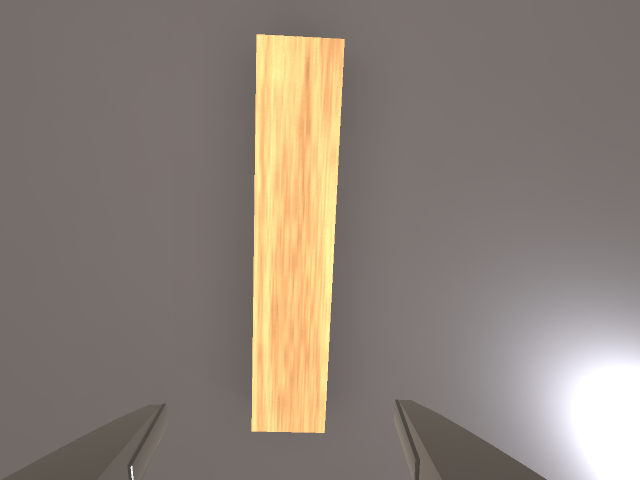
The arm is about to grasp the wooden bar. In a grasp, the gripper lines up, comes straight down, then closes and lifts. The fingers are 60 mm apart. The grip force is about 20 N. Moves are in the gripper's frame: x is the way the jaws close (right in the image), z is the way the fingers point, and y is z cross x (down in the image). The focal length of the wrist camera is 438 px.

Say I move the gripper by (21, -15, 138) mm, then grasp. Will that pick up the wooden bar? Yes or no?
No
